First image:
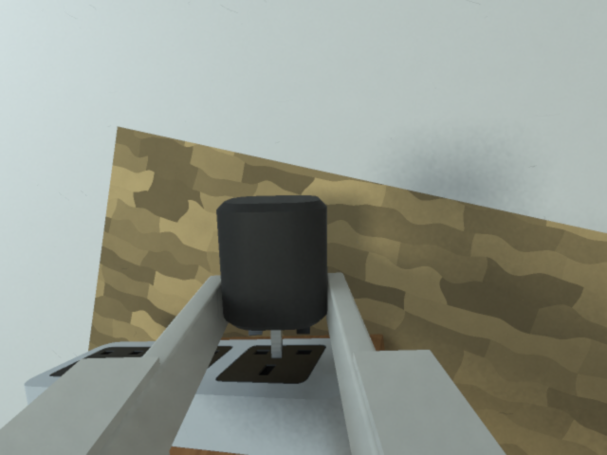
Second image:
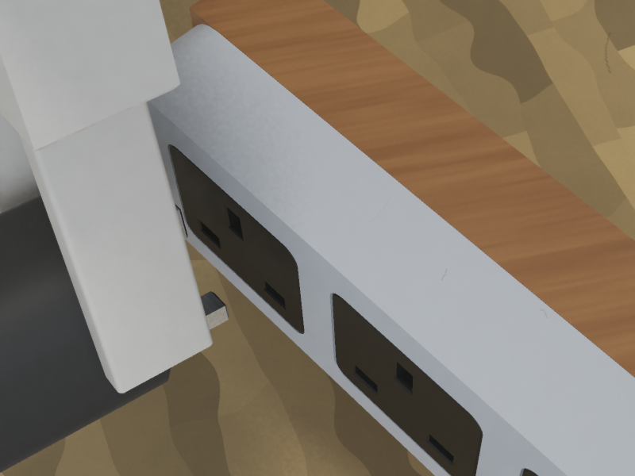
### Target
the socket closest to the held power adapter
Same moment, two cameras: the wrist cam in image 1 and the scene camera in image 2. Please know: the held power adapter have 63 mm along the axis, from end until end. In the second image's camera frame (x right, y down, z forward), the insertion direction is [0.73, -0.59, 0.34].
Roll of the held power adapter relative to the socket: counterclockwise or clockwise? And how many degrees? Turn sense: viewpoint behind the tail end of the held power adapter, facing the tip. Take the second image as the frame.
Counterclockwise, 19°

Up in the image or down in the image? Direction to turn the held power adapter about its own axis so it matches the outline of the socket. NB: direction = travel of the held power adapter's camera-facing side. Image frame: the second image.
Down

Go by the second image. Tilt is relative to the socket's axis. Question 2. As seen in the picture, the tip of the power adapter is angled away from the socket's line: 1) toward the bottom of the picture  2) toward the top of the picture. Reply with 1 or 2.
1

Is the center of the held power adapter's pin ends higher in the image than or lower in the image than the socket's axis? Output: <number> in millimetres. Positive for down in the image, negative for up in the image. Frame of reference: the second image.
-6

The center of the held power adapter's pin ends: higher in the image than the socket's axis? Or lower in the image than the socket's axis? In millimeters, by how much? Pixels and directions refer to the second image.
Higher, 6 mm
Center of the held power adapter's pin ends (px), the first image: (278, 343)
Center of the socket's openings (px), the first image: (273, 361)
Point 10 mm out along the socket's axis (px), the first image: (270, 339)
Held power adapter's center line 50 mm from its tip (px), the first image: (274, 231)
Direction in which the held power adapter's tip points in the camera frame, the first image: [0.02, 0.98, 0.17]
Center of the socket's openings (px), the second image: (237, 241)
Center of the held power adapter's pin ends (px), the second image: (188, 246)
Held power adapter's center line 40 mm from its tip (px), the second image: (19, 331)
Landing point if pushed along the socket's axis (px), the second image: (221, 220)
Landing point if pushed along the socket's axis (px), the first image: (281, 364)

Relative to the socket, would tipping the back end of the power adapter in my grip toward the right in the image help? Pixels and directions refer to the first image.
No
